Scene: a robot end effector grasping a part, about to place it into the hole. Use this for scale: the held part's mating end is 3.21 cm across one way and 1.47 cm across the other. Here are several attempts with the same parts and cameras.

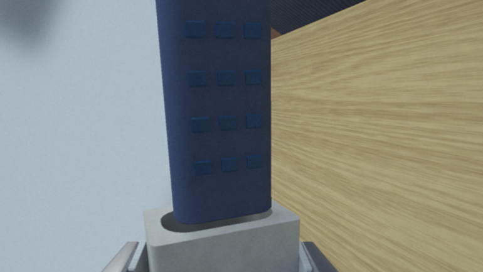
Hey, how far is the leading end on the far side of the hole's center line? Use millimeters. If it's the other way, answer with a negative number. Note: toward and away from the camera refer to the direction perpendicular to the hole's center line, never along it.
-1
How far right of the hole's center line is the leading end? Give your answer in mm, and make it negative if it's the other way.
2
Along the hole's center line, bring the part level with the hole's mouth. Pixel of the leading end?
[223, 215]
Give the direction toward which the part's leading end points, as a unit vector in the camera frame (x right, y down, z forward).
[0.04, 0.97, 0.23]
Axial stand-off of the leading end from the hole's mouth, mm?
1 mm

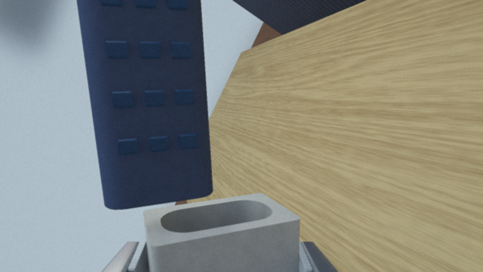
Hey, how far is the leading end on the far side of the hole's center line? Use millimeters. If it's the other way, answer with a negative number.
-4
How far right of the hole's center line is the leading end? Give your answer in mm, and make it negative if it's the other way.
-17
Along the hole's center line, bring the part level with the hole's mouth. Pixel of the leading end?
[163, 223]
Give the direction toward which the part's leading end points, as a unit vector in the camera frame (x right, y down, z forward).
[0.06, 0.98, 0.19]
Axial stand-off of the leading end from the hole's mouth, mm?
8 mm

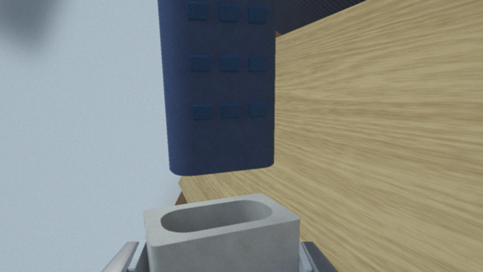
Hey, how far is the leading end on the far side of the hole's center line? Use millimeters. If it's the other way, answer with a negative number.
-4
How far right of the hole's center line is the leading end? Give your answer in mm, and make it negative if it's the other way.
2
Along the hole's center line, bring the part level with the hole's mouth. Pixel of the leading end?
[224, 218]
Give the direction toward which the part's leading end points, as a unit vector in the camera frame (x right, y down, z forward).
[0.03, 0.97, 0.23]
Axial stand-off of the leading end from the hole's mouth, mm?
17 mm
